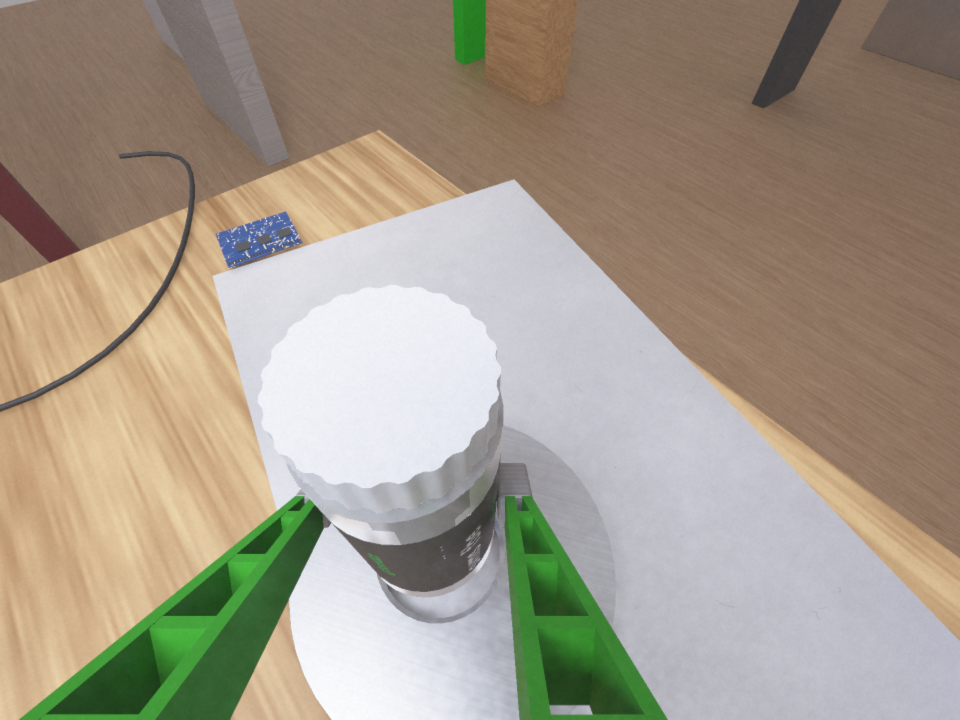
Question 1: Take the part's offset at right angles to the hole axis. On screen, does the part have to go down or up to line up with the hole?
Up
